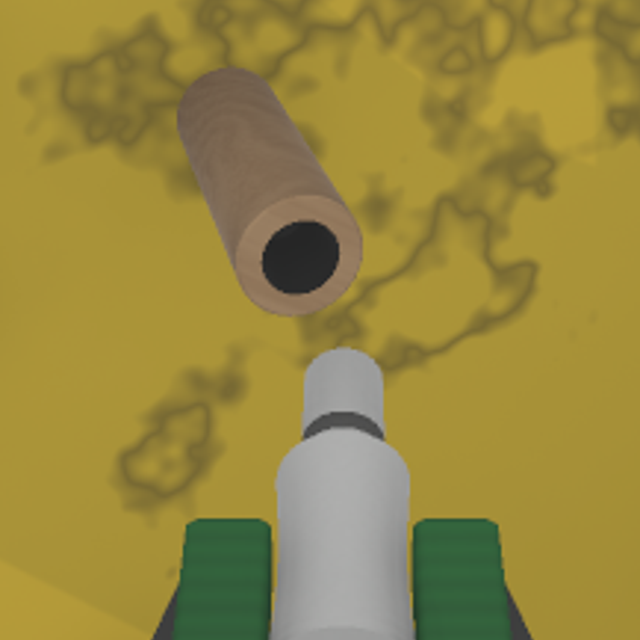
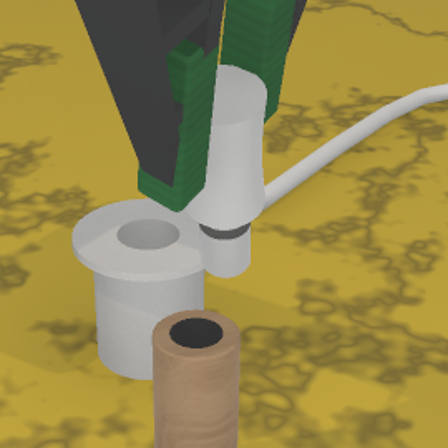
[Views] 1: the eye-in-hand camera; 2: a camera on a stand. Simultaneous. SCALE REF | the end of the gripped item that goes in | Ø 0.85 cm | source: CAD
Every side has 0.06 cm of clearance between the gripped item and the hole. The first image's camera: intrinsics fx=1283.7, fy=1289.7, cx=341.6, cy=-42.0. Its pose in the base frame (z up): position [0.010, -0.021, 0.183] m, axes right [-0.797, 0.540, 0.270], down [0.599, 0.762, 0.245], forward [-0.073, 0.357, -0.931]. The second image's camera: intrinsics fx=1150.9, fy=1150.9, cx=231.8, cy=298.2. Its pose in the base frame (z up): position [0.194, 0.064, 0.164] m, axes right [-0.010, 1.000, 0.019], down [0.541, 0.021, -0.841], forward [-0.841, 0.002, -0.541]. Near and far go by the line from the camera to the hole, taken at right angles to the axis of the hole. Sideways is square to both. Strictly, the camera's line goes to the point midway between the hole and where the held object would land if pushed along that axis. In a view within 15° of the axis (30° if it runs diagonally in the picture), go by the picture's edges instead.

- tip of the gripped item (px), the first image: [343, 377]
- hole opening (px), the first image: [301, 257]
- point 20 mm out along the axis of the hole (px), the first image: [346, 345]
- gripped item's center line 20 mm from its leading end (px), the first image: [342, 525]
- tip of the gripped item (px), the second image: [225, 259]
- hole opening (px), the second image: [196, 332]
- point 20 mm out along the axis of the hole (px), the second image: [196, 235]
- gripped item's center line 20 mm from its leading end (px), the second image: [223, 174]
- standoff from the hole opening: 17 mm
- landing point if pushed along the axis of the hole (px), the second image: [224, 342]
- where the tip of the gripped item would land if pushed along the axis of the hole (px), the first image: [305, 300]

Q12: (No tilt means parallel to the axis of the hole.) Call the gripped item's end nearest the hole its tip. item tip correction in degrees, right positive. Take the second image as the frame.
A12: -1.9

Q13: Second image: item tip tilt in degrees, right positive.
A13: 1.9

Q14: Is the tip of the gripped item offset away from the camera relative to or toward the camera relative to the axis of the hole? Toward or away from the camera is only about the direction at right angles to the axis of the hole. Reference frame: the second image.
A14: toward

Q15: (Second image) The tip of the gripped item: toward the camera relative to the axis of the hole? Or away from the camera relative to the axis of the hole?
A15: toward

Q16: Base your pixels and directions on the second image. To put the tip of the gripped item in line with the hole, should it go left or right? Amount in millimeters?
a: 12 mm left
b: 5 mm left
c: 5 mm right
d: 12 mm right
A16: b

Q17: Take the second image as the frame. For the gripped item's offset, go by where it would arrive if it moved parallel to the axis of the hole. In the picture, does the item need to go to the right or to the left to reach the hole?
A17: It needs to go to the left.

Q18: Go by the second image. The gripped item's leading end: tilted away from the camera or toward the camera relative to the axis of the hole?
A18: away

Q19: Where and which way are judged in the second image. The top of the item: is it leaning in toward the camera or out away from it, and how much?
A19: In toward the camera, 18.0 degrees
